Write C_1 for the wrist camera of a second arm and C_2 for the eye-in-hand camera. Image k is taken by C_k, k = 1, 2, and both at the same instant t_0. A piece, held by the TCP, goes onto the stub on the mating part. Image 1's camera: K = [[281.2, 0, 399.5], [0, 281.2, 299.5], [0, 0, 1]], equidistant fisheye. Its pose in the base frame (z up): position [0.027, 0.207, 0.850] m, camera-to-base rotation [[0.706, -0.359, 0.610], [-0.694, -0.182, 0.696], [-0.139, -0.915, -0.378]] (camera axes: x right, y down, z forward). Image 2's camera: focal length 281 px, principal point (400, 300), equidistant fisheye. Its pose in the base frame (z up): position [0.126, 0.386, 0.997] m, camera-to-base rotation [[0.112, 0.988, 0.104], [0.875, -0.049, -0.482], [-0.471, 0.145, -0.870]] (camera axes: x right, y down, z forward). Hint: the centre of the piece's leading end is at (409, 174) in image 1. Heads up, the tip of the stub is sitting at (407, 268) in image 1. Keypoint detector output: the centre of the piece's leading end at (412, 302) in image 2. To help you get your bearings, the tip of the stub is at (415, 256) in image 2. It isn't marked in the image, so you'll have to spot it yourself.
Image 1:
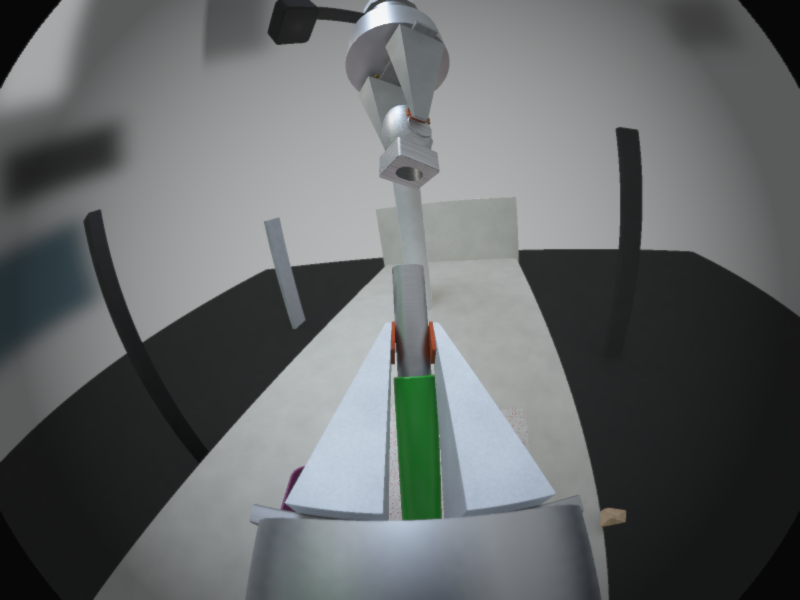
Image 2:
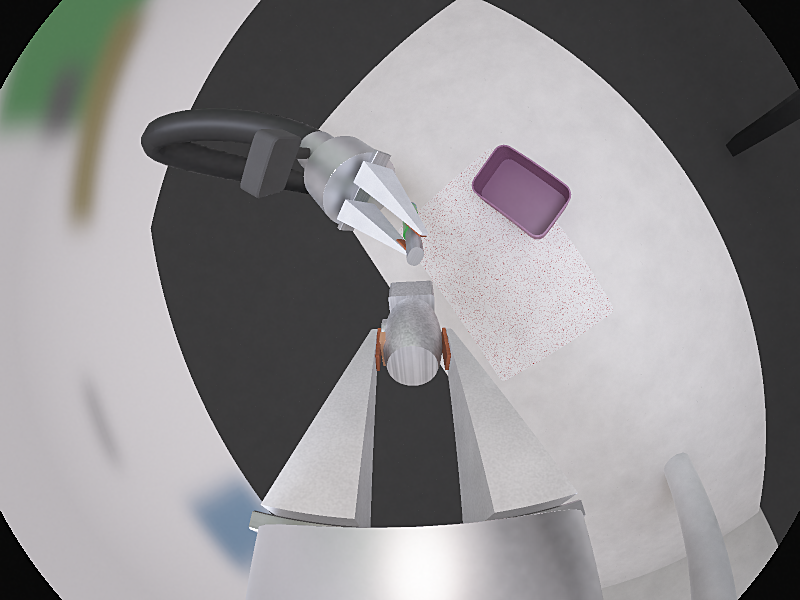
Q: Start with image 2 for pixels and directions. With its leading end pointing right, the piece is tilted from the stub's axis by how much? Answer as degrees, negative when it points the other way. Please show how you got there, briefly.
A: Leading end at (412, 302)
30 mm back along its center line: (412, 337)
If it were straight, that would be at (415, 337)
The difference has a component of 2.4 px left
At about 2.12 px/mm, that's 2.4 / 2.12 = 1.1 mm
Its back end leans asin(1.1 / 30) = 2° that way, so its leading end points right
So: 2

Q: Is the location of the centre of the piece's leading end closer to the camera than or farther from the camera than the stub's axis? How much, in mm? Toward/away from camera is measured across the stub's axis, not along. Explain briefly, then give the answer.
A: Image 2: leading end at (412, 302), stub at (415, 256)
Image 1: leading end at (409, 174), stub at (407, 268)
Let g be the gap along the axis, d the offset away from image 2's camera, and s the offset to the right in image 2
s ≈ -4.5 mm
In image 2 it looks 25.0 mm out along the axis: 0.42 g + 0.91 d + 0.02 s = 25.0
In image 1 it looks 52.9 mm out along the axis: 0.94 g - 0.2 d - 0.27 s = 52.9
Solving: g = 55.4 mm, d = 2.0 mm
So: Farther, 2.0 mm

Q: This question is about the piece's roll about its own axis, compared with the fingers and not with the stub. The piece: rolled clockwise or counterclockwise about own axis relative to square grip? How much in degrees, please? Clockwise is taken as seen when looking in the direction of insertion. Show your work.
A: Across its leading end, its midline runs from (392, 303) to (432, 301)
Square in the fingers, that would run from (392, 301) to (432, 302)
So it's rolled about 4° counterclockwise
So: Counterclockwise, 4 degrees

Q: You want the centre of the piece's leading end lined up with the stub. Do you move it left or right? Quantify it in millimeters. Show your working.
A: Leading end at (412, 302), stub at (415, 256)
Gap along the axis ≈ 55.4 mm
Pushed straight on, it lands at (409, 260)
Its miss has a component of 6.3 px left
Scale that way ≈ 1.38 px/mm
Offset = 6.3 / 1.38 = 4.6 mm
So: Right, 4.6 mm

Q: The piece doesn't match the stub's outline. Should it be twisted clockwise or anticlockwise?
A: clockwise

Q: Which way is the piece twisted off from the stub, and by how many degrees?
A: Counterclockwise, 29°

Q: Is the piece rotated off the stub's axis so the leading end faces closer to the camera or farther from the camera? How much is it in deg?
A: 0 degrees
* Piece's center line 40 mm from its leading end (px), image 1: (406, 126)
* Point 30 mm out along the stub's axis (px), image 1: (404, 214)
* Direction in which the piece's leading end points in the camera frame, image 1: [0.03, 0.98, -0.21]
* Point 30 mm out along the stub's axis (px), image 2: (417, 276)
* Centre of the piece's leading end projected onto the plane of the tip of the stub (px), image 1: (417, 266)
